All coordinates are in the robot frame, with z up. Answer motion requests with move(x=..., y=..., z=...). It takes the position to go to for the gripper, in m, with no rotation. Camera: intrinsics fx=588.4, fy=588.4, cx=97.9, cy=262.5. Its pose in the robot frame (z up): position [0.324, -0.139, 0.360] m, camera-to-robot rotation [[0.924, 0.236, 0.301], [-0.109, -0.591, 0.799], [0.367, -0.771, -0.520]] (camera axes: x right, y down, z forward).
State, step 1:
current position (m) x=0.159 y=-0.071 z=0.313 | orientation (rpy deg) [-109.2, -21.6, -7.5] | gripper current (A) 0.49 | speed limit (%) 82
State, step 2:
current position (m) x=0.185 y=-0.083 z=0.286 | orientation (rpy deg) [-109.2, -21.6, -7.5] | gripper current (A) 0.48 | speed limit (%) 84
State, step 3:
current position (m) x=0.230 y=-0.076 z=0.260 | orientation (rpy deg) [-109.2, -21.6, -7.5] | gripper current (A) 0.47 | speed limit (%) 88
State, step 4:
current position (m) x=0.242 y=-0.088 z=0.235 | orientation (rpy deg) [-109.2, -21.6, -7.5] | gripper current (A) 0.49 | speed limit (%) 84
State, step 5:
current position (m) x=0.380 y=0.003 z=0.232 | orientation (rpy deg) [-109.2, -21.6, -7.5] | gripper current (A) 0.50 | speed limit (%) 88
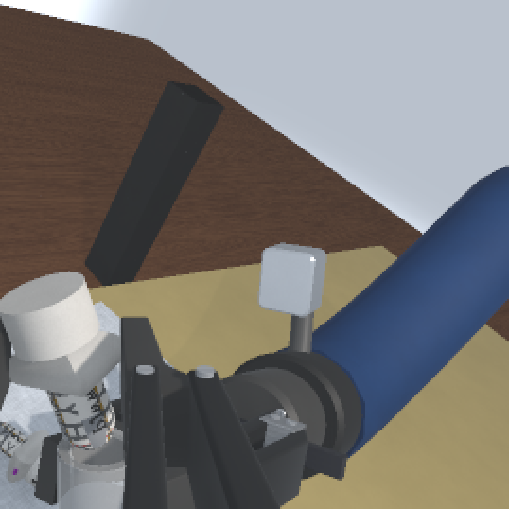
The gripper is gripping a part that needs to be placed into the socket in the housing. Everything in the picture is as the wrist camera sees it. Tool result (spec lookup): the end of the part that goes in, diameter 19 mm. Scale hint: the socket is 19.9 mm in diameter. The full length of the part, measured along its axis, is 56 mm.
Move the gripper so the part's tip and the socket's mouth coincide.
move(x=0.383, y=0.001, z=0.229)

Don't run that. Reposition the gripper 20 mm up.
move(x=0.380, y=0.003, z=0.252)

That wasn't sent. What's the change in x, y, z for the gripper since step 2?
x=0.195 y=0.086 z=-0.054
